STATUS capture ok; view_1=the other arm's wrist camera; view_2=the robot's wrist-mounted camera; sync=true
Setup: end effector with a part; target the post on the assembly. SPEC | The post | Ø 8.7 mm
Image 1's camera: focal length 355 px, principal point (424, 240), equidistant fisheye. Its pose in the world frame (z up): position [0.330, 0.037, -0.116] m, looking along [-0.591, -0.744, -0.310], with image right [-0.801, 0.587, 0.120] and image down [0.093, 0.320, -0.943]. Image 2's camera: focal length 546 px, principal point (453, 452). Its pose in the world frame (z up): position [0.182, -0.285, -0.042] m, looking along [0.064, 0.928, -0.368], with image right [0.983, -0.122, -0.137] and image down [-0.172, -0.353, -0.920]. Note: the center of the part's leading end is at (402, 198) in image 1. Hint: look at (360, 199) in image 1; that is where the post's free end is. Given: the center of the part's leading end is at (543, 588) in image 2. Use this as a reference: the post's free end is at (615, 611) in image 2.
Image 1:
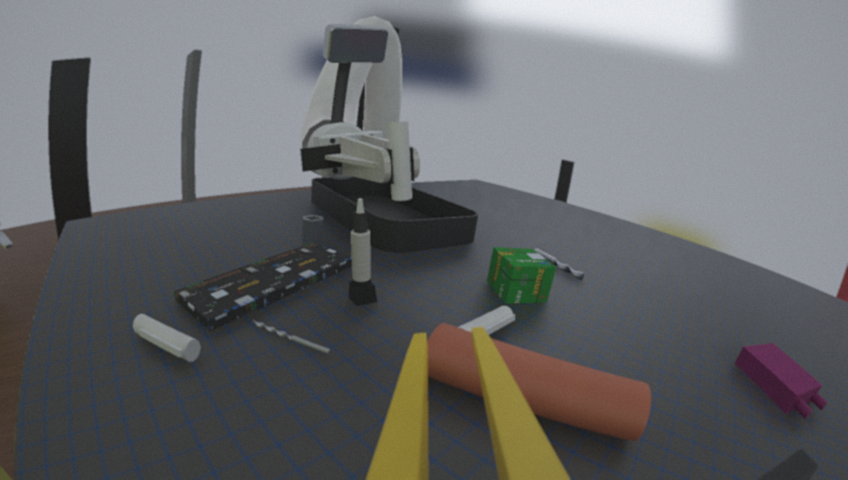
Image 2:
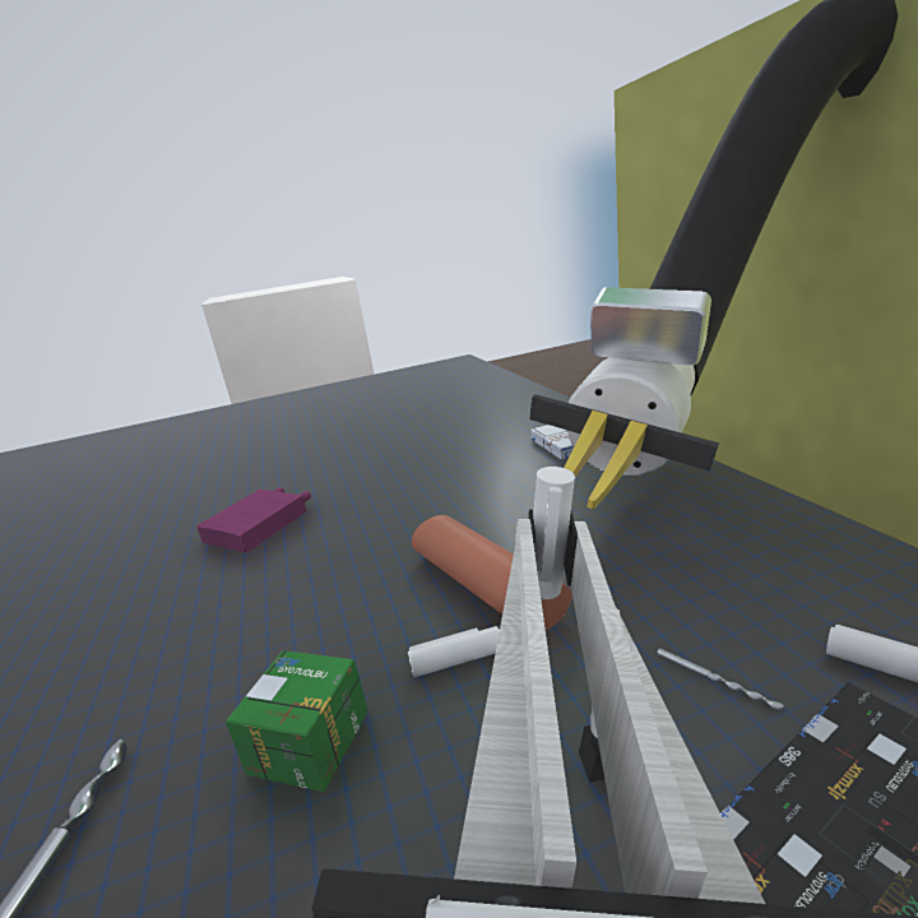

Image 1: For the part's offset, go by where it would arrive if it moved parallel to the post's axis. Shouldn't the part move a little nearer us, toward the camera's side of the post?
No
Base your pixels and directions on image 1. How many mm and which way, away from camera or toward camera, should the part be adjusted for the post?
3 mm away from the camera.
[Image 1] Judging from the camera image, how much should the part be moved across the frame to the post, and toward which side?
25 mm toward the left
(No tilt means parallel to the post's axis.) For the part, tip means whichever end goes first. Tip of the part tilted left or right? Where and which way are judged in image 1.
Right
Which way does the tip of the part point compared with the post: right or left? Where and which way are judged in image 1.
Right
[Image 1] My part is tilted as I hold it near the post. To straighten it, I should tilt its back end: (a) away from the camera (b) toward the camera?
b
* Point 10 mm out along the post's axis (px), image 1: (360, 182)
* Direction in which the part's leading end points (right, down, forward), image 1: [0.04, 0.94, 0.33]
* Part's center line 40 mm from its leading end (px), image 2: (554, 487)
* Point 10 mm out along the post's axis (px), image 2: (617, 585)
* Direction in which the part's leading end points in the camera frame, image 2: [-0.01, 0.90, 0.43]
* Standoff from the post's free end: 1 mm
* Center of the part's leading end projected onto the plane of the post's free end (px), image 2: (543, 591)
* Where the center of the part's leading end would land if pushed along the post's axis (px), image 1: (401, 200)
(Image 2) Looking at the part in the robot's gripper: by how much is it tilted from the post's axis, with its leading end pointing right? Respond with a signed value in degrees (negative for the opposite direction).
-4
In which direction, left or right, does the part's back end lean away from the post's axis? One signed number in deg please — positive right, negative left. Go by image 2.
4
